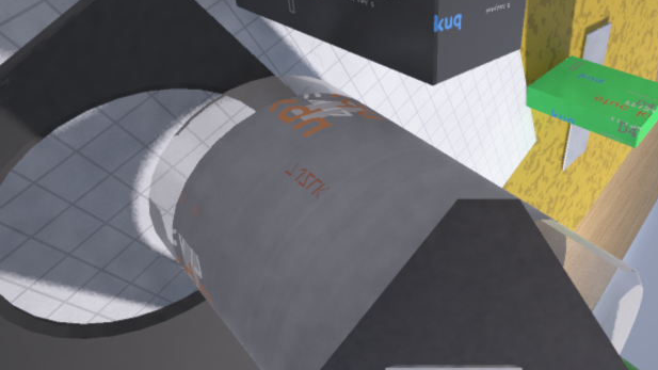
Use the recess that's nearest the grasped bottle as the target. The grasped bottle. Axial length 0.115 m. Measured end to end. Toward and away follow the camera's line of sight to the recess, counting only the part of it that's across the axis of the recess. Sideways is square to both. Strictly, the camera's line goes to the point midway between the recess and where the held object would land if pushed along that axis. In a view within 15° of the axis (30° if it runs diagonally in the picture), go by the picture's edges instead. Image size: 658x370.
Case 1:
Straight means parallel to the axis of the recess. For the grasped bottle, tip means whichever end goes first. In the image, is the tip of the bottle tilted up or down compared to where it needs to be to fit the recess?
up
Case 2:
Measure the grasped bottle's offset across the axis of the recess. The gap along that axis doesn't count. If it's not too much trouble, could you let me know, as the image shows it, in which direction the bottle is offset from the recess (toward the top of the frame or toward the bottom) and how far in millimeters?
Toward the top of the frame, 22.8 mm
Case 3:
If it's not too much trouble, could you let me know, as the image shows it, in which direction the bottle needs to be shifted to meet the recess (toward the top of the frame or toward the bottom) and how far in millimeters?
Toward the bottom of the frame, 22.8 mm
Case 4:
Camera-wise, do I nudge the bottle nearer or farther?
nearer
